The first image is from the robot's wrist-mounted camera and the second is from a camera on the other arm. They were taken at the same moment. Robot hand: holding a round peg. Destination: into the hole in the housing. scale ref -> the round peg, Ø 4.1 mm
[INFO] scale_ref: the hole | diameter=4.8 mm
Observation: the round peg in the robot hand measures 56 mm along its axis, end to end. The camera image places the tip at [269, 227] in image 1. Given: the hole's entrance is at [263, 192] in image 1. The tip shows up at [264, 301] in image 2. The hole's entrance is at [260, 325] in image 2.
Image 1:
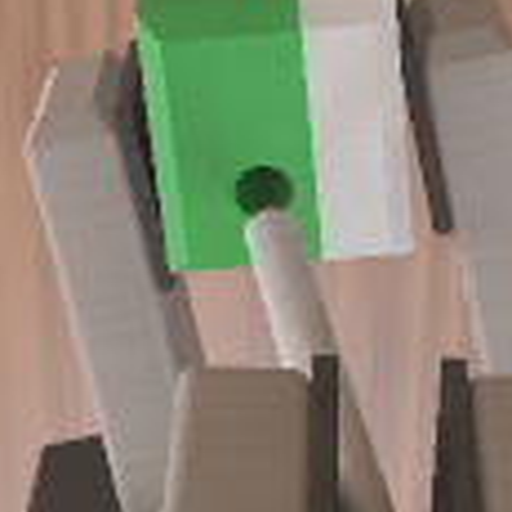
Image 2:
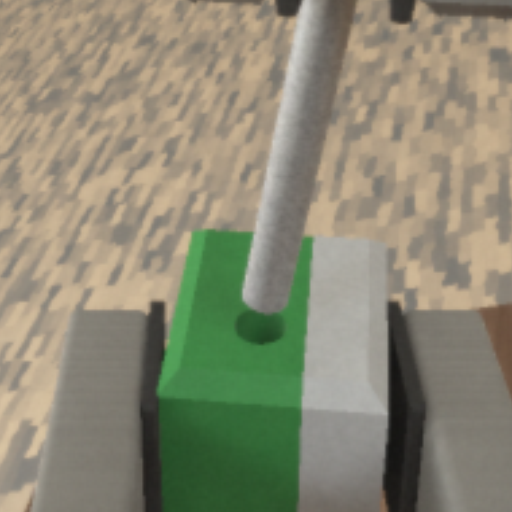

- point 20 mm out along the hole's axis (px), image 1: [265, 336]
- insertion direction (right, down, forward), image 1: [-0.03, -0.43, 0.90]
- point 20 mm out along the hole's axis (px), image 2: [261, 143]
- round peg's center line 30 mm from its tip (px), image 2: [327, 7]
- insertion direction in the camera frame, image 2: [0.01, 0.85, 0.53]
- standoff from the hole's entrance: 3.8 mm
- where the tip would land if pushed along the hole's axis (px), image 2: [263, 333]
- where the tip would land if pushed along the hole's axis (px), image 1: [269, 202]
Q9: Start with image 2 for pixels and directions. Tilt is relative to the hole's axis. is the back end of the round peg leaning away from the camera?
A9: no
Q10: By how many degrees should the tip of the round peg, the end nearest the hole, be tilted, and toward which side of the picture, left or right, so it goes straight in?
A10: 9° to the right
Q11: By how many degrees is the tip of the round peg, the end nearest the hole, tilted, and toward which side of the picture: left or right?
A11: 9° to the left
